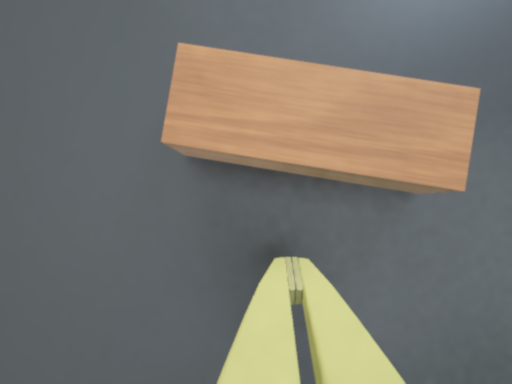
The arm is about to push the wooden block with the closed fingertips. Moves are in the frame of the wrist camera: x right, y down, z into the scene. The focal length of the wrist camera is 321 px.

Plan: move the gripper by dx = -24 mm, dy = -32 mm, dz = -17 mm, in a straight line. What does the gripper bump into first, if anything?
Nothing

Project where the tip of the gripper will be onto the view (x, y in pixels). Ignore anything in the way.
(225, 176)

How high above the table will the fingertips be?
42 mm

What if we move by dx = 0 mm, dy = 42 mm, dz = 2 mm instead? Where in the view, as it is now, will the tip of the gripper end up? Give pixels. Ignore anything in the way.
(290, 370)

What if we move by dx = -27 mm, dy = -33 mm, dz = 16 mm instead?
(225, 179)

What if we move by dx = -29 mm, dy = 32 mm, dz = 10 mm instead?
(217, 335)

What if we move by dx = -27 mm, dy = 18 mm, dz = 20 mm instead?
(225, 294)

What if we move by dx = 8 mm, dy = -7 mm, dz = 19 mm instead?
(303, 239)
